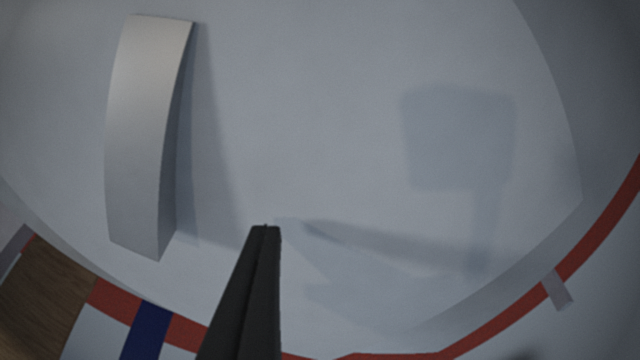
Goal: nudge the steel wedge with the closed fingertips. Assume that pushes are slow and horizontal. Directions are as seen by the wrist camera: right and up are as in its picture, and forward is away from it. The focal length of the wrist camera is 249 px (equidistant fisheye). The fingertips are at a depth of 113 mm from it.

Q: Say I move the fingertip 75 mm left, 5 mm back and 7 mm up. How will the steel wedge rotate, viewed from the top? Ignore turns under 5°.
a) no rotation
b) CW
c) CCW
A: b
